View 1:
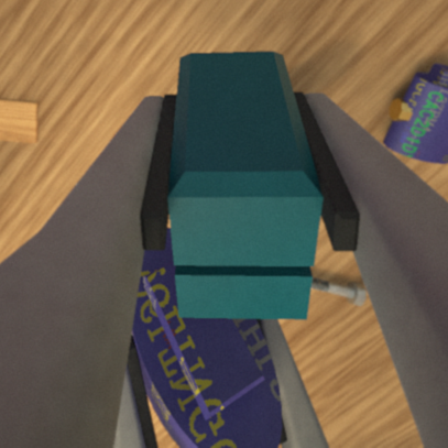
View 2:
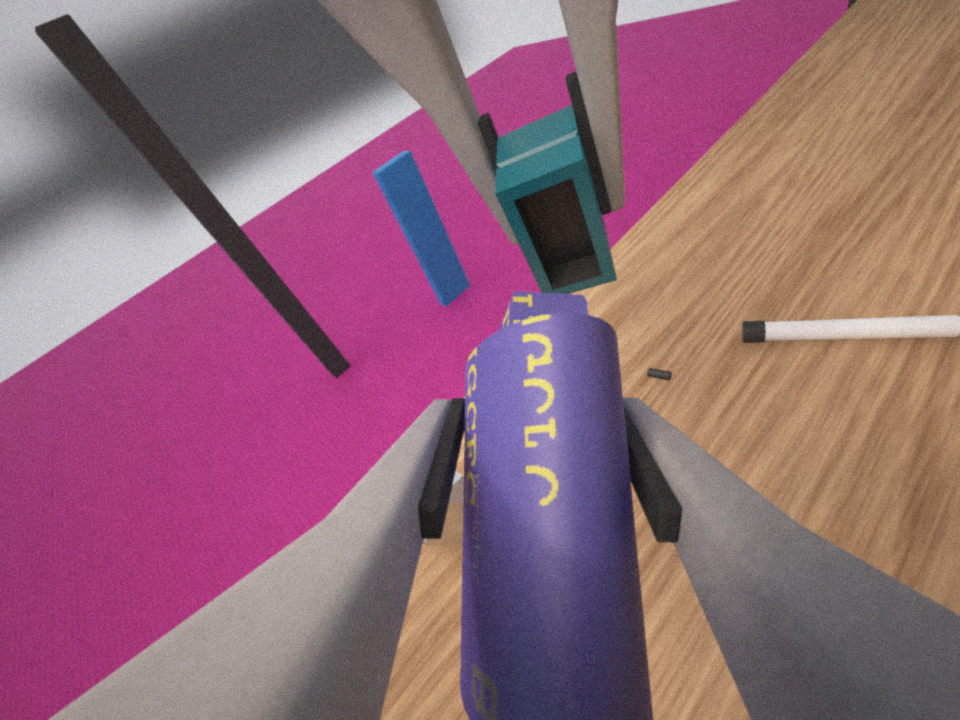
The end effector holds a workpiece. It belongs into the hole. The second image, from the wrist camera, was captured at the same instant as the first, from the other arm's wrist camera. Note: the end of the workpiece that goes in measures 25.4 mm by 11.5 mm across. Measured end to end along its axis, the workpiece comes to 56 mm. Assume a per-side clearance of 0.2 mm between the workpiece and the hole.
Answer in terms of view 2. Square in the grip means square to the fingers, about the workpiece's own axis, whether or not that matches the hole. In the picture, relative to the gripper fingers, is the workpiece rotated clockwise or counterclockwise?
It's rotated clockwise.

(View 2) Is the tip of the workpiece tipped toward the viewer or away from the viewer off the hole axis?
toward

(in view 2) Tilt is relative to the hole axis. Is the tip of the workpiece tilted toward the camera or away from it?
toward

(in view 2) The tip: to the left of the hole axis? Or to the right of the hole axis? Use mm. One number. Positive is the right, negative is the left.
-7

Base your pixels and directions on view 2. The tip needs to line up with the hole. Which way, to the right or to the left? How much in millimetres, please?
right, 7 mm

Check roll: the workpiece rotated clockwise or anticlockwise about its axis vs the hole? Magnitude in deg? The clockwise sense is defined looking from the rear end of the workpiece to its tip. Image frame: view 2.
clockwise, 31 degrees

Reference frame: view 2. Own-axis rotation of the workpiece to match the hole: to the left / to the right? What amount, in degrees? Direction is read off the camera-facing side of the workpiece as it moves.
left, 31 degrees
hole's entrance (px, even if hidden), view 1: (235, 225)
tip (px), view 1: (201, 323)
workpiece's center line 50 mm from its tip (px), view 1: (185, 364)
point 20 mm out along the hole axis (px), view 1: (235, 299)
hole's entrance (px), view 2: (561, 240)
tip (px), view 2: (532, 322)
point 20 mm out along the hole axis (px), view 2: (568, 307)
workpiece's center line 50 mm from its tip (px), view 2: (542, 639)
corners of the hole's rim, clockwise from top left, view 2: (513, 200), (572, 177), (602, 275), (552, 289)
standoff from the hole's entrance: 24 mm
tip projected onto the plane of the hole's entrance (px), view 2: (529, 241)
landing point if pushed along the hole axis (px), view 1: (196, 237)

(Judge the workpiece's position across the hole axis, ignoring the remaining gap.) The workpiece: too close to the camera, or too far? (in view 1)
Too close

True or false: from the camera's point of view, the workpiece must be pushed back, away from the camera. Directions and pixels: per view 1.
True

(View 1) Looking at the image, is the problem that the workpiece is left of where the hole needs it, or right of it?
It's left of it.

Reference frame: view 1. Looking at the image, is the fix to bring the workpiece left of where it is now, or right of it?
The fix is to bring it right.
